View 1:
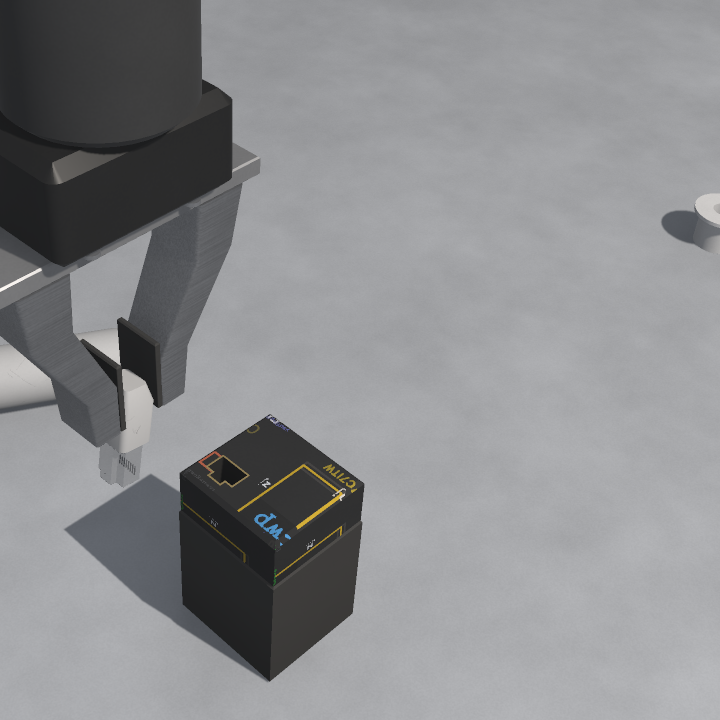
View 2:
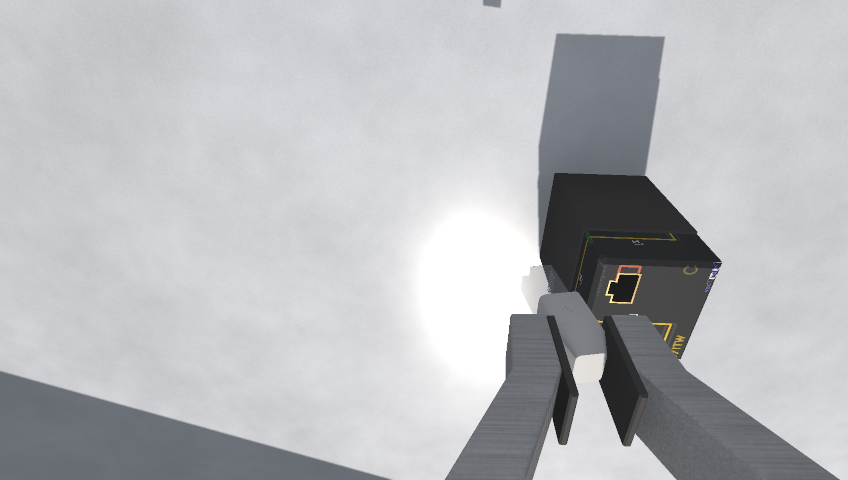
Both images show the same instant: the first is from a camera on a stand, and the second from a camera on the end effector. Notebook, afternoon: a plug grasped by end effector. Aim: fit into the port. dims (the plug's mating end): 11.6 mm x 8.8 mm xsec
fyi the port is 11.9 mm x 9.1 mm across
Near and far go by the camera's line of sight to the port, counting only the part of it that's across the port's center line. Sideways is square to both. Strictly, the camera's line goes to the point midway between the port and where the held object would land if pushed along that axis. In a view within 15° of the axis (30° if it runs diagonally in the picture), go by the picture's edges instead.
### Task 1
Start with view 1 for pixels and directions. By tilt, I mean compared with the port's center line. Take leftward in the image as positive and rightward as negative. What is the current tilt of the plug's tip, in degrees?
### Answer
7°

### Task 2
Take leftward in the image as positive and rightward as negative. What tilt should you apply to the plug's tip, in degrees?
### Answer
-7°

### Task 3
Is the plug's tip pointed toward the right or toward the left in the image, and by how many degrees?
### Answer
Toward the left, 7°

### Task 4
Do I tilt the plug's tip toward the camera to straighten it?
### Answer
No.

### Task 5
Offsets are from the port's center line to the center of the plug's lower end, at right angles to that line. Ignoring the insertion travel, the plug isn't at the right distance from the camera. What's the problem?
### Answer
It's too close to the camera.

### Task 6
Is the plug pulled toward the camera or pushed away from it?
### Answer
pulled

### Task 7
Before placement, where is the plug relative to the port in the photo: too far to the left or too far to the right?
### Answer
It's too far to the left.

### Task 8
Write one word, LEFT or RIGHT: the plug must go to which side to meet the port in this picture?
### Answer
RIGHT

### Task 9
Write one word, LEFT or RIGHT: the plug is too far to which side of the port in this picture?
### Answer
LEFT
